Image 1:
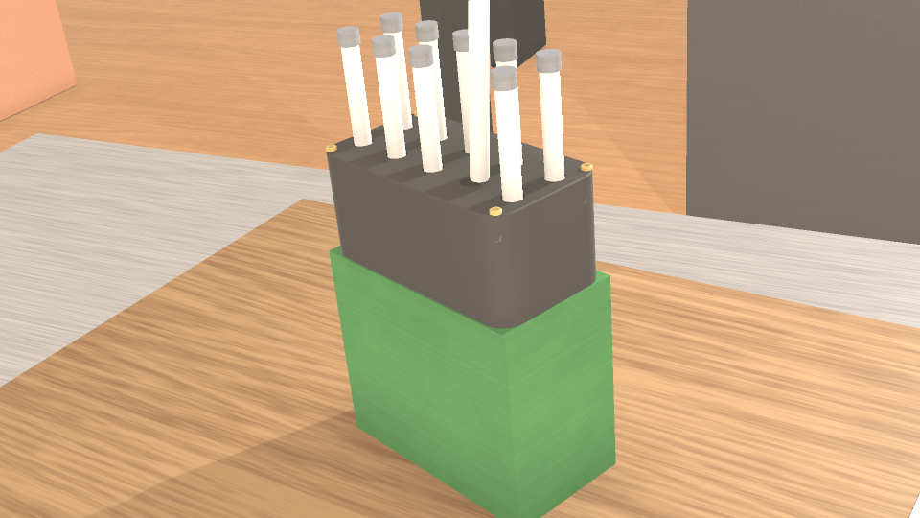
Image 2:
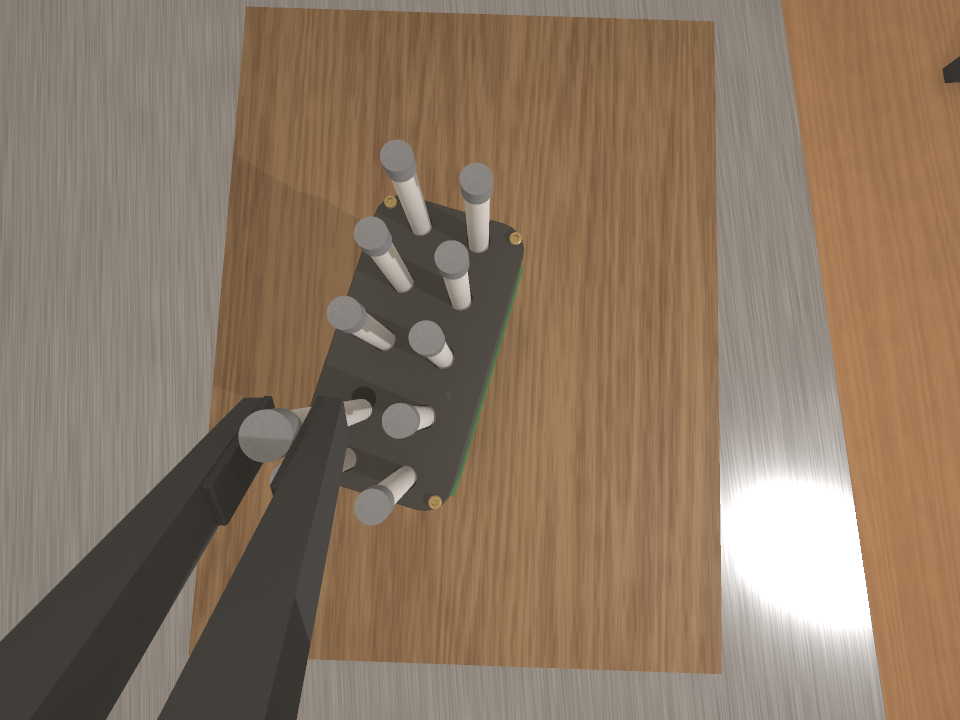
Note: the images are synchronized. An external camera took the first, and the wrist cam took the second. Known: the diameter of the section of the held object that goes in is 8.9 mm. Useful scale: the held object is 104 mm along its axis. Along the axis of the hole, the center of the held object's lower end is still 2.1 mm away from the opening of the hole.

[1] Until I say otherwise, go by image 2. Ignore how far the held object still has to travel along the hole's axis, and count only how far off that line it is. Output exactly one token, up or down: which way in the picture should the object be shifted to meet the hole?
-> up

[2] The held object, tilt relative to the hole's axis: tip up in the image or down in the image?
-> Up

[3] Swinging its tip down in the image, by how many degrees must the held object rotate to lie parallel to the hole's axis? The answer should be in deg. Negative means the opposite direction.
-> 3

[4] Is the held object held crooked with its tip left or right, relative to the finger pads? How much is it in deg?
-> Left, 4°
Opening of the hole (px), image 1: (471, 181)
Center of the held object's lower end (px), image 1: (479, 179)
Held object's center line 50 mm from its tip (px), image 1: (479, 70)
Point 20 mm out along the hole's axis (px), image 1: (467, 140)
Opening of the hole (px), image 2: (363, 398)
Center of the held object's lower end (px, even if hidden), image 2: (361, 409)
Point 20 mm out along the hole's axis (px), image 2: (350, 397)
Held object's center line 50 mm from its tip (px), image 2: (331, 417)
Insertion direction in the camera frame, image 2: [0.00, 0.10, 1.00]
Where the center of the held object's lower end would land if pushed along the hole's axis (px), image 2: (362, 409)
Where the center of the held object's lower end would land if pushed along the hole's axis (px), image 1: (479, 183)

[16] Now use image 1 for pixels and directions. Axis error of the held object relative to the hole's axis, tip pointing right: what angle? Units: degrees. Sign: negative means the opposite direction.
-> -4

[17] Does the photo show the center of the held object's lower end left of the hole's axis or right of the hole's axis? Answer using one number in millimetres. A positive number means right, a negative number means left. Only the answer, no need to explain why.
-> 3.8

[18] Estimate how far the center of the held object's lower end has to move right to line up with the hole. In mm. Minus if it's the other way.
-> -3.8

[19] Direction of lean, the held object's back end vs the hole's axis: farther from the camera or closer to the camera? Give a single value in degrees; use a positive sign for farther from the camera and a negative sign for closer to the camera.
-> 2

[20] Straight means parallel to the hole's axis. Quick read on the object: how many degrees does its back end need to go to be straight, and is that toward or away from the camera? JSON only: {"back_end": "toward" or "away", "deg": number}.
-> {"back_end": "toward", "deg": 2}
